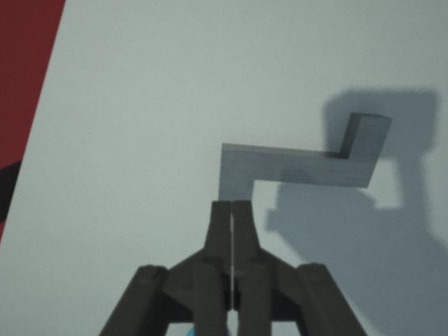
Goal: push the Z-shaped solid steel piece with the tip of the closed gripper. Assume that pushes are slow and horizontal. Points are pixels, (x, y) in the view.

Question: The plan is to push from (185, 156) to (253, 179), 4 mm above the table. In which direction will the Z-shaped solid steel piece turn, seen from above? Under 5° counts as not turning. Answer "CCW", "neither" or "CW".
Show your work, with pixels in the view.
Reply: In the view, it goes mostly right.
The center of mass is at (294, 165).
The push's line passes below the center of mass.
Pushing right, below the center of mass, turns it counterclockwise.
Answer: CCW
